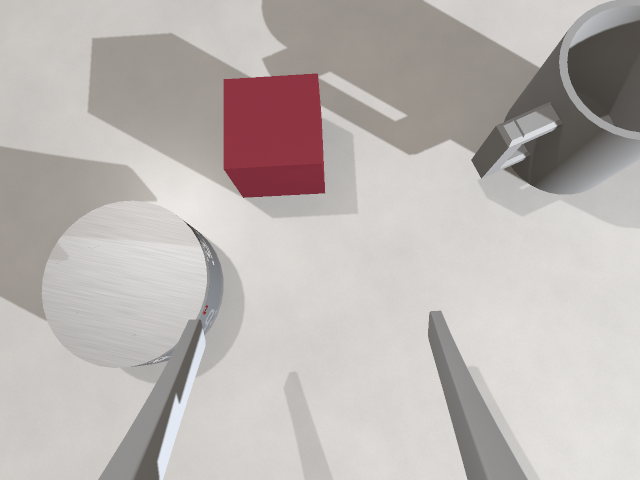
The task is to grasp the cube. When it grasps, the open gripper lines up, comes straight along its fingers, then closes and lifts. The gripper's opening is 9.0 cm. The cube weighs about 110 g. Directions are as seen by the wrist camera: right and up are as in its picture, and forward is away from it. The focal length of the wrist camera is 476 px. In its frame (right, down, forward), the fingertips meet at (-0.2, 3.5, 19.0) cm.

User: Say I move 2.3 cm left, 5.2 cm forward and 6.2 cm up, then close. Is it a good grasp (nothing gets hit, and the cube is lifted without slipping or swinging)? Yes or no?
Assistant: No

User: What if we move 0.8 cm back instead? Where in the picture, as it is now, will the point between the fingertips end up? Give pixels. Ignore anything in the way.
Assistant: (314, 330)

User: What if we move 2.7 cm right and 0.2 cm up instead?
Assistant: (383, 322)

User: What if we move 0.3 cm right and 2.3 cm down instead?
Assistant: (321, 385)

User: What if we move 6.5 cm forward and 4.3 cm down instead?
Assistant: (316, 386)

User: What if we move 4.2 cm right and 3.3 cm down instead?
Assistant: (419, 409)

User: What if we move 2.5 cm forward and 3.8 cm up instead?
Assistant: (315, 233)

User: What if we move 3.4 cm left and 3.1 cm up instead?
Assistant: (229, 250)
